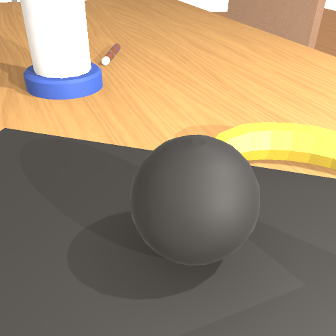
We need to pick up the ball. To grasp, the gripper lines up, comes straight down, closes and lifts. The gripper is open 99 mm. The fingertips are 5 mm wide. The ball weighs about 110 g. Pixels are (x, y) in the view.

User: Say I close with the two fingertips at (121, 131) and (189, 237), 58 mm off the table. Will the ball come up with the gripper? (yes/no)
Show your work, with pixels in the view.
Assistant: Way in: clear.
The fingers overlap it by 3 mm from their tips.
They meet a corner or a slope.
That's too steep for friction to hold.
Answer: no
